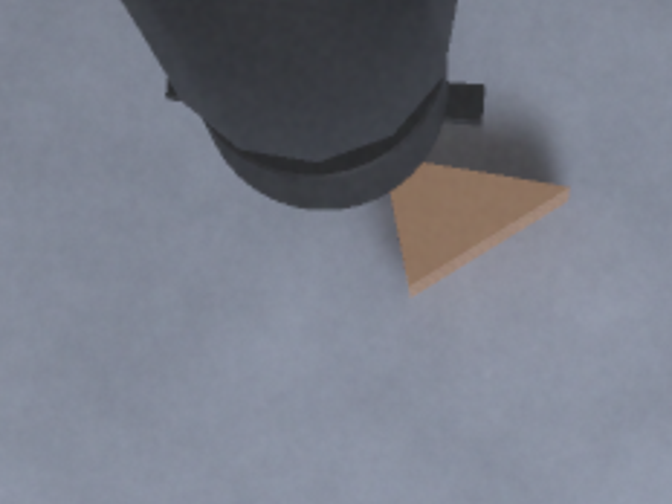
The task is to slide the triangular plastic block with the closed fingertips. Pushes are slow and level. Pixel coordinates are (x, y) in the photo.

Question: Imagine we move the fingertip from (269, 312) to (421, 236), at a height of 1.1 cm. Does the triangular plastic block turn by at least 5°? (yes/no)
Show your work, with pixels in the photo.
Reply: In the photo, it goes mostly right.
The center of mass is at (454, 216).
The push's line passes through the center of mass.
Pushing right, through the center of mass, slides it with almost no turn.
Answer: no
